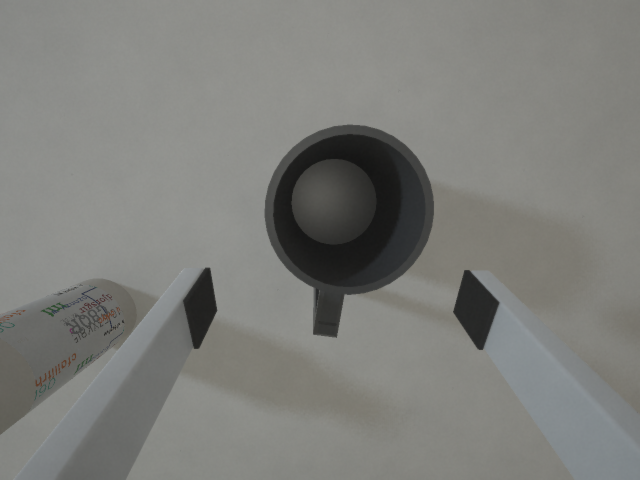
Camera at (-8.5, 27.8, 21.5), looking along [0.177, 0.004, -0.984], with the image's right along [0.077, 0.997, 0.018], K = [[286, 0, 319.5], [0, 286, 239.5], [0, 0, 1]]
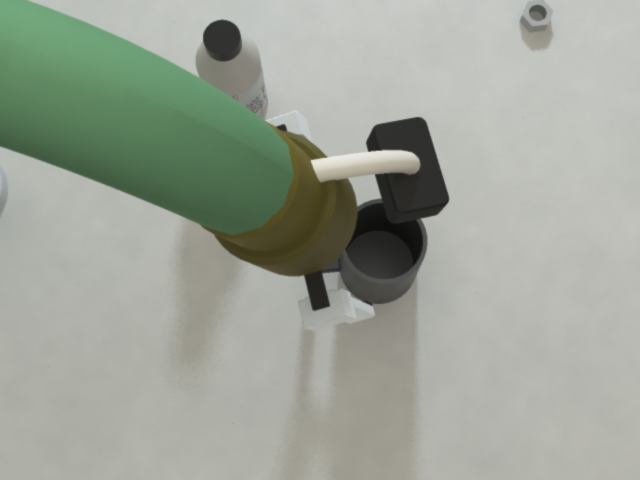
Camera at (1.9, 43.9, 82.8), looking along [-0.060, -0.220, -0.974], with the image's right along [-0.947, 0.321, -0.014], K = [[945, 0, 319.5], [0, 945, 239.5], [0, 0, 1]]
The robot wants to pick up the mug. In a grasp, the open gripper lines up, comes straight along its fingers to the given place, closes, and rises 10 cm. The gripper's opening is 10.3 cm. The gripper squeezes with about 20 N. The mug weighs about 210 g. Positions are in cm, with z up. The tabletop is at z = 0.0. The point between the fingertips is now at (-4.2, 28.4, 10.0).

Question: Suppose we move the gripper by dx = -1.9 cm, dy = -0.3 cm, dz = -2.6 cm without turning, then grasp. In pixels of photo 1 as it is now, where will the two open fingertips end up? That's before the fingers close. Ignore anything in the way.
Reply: (220, 236) and (427, 238)

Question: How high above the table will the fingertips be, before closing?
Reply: 7.5 cm

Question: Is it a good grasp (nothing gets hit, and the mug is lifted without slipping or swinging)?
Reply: Yes

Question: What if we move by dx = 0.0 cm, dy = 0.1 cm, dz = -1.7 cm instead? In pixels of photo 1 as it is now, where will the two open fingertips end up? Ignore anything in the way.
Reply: (228, 277) and (442, 278)

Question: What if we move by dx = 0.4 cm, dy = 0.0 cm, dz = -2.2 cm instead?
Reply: (230, 282) and (436, 284)

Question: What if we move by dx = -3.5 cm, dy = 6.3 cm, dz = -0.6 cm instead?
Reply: (359, 193) and (600, 196)

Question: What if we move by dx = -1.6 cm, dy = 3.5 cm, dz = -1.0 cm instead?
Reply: (296, 242) and (525, 244)

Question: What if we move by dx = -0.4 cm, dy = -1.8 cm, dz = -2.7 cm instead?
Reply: (196, 266) and (398, 268)

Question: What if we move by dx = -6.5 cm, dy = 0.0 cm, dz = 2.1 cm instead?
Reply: (159, 110) and (493, 117)

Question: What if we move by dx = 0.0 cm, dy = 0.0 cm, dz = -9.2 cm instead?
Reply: (257, 246) and (396, 247)
